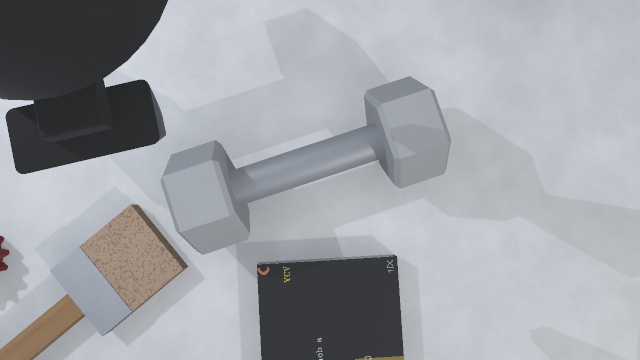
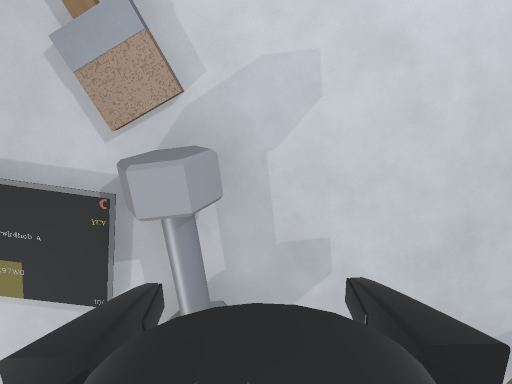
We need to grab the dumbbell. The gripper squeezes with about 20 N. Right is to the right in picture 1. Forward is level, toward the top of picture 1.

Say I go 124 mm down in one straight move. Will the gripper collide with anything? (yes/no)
yes
